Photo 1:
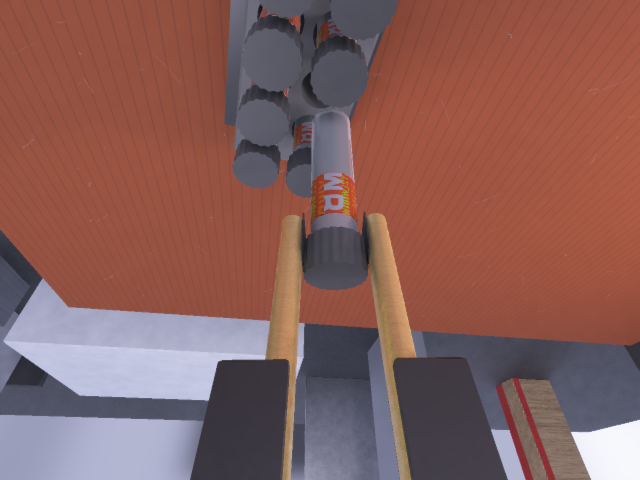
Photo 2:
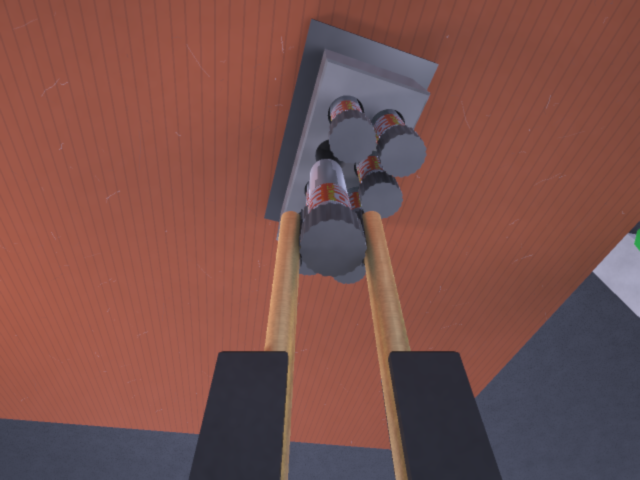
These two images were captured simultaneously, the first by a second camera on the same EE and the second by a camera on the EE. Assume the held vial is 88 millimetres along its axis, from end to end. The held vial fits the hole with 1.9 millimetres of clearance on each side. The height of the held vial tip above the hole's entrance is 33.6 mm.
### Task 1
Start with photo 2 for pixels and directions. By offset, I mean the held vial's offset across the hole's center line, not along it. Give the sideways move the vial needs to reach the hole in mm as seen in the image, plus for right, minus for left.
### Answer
+4.6 mm
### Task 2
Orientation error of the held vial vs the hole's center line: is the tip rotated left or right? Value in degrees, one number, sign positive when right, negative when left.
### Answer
-1
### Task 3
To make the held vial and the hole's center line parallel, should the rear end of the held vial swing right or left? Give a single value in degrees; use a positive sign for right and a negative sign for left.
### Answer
-1
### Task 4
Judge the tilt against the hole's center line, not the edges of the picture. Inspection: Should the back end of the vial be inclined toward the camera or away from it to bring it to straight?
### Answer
The back end should be inclined 7° away from the camera.
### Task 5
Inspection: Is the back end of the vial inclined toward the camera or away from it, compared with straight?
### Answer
The back end is inclined 7° toward the camera.
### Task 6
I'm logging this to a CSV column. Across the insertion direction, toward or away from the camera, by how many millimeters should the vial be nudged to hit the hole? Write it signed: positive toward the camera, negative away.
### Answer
-2.1
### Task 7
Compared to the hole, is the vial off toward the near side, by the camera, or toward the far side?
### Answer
Toward the near side, 2.1 mm.
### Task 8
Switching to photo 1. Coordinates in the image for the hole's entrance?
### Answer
(321, 89)
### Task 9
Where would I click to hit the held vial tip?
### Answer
(330, 123)
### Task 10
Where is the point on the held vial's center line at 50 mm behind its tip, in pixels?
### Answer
(333, 198)
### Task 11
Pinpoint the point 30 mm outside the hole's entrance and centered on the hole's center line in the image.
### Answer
(321, 117)
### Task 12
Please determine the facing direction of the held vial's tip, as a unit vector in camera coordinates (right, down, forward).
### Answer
[0.00, -0.85, 0.53]
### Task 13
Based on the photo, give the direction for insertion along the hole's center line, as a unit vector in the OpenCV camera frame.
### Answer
[0.00, -0.77, 0.64]
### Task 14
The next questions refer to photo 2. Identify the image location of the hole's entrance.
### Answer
(332, 155)
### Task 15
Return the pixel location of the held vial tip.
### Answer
(326, 174)
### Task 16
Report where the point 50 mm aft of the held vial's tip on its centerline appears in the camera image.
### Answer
(329, 207)
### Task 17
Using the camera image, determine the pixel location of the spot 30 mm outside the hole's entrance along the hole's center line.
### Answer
(333, 174)
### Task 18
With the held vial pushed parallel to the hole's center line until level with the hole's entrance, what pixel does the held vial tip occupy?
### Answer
(325, 153)
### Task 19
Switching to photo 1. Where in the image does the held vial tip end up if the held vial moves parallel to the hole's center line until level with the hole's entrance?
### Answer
(329, 92)
